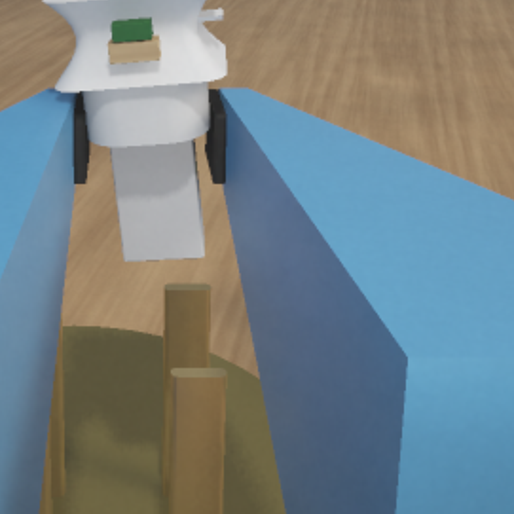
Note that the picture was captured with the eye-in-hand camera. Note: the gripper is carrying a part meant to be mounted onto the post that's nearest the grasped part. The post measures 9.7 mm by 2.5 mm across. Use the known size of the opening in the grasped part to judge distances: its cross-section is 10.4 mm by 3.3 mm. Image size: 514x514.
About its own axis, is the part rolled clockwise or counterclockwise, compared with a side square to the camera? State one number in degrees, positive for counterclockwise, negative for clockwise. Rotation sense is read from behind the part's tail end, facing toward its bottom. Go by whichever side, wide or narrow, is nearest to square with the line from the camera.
-7
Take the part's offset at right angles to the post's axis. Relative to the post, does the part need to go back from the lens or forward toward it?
Forward toward the lens, 4 mm.
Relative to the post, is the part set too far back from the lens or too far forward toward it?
Too far back from the lens, 4 mm.
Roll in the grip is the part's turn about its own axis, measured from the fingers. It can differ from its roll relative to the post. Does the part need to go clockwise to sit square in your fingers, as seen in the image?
No
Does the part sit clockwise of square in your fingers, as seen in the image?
Yes
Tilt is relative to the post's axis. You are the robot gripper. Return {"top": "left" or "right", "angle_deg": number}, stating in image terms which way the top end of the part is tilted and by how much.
{"top": "left", "angle_deg": 6}
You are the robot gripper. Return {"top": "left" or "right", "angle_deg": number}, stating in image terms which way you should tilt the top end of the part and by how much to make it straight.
{"top": "right", "angle_deg": 6}
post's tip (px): [198, 372]
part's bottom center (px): [164, 251]
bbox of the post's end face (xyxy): [170, 367, 227, 376]
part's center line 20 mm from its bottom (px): [152, 142]
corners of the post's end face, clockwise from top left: [170, 367], [225, 367], [227, 376], [171, 376]
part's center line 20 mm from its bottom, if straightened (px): [166, 142]
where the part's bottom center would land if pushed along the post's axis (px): [163, 355]
